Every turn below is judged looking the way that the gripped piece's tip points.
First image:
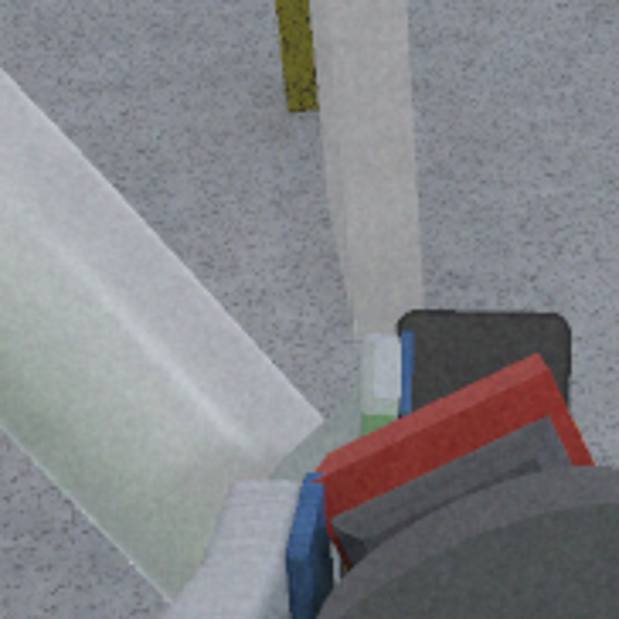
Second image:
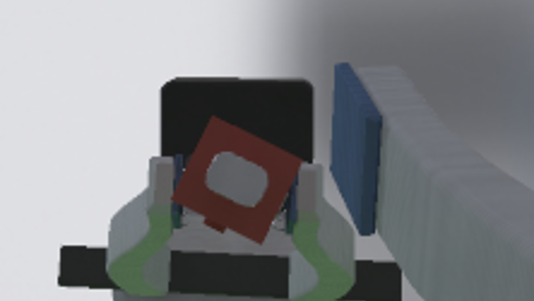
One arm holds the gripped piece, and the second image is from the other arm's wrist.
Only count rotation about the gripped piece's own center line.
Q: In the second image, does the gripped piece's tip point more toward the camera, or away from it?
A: toward
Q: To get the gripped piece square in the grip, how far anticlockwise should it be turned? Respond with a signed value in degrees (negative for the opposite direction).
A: -24
